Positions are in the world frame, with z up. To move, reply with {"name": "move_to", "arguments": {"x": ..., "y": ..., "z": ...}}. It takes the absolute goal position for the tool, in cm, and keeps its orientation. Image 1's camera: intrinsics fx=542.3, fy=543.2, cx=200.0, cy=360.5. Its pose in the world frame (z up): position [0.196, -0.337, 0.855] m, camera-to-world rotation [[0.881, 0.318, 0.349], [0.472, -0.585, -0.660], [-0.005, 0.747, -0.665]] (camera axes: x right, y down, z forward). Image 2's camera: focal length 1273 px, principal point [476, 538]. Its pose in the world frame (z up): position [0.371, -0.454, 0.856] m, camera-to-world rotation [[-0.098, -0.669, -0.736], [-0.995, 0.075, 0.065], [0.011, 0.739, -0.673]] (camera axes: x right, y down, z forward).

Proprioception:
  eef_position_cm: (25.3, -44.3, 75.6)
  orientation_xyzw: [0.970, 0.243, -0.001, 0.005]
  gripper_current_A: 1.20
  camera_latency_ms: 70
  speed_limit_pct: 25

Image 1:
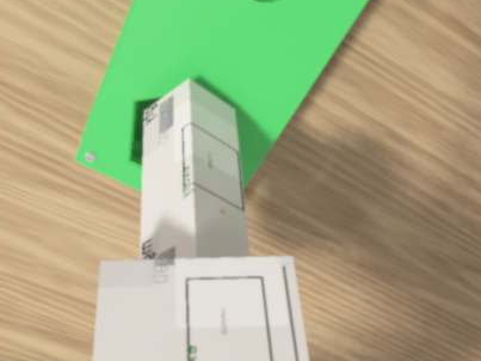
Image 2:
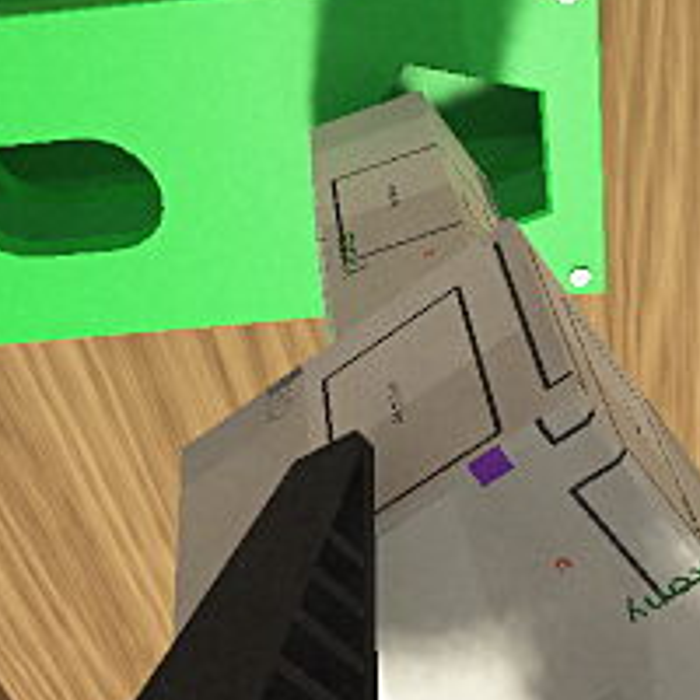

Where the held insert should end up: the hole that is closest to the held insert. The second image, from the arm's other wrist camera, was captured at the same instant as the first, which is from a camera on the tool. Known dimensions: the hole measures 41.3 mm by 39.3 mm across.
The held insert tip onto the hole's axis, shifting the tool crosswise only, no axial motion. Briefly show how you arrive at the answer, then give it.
Now at (25.3, -44.3, 75.6)
Move by (-0.1, -1.2, 0.0)
x: 25.3 - 0.1 = 25.2
y: -44.3 - 1.2 = -45.5
z: 75.6 + 0.0 = 75.6
So: {"name": "move_to", "arguments": {"x": 25.2, "y": -45.5, "z": 75.6}}
